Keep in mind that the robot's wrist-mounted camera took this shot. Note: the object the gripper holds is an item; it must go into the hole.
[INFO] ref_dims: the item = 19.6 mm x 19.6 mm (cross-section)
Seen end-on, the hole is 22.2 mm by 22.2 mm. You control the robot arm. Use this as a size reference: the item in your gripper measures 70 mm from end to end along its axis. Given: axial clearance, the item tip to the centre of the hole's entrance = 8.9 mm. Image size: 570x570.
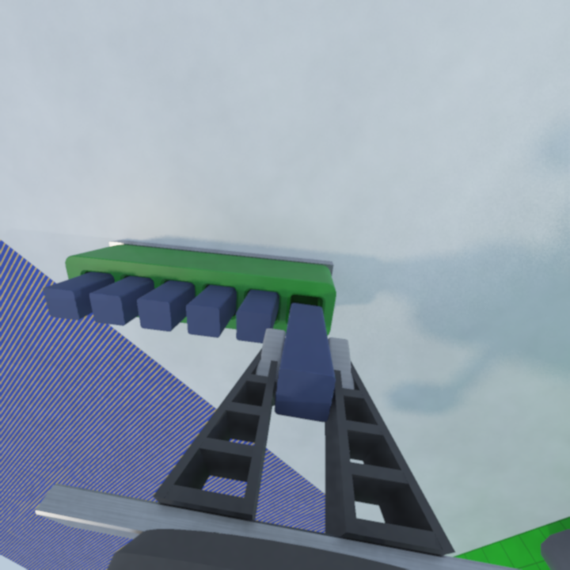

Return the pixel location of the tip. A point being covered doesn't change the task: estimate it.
(304,319)
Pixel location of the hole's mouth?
(305,311)
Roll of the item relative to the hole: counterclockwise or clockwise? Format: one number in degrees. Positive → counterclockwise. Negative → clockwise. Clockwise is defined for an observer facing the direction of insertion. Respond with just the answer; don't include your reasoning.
-1
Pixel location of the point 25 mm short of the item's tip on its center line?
(304,337)
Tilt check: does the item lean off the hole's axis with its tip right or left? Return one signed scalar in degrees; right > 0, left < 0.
0
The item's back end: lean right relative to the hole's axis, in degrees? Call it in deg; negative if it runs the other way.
0
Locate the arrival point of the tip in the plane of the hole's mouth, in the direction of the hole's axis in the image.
(305,313)
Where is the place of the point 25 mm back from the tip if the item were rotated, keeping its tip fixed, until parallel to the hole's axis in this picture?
(304,341)
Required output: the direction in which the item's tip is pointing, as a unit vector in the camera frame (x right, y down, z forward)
[0.09, -0.24, 0.97]
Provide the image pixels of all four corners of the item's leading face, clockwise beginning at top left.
(291,302), (322,307), (318,335), (287,331)
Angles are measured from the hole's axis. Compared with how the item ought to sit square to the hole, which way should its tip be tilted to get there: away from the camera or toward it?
Toward it
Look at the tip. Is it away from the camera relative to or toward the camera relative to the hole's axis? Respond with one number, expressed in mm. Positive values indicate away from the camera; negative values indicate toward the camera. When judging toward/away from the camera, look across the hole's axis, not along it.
1
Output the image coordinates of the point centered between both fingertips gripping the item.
(304,347)
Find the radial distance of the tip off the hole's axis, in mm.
1 mm
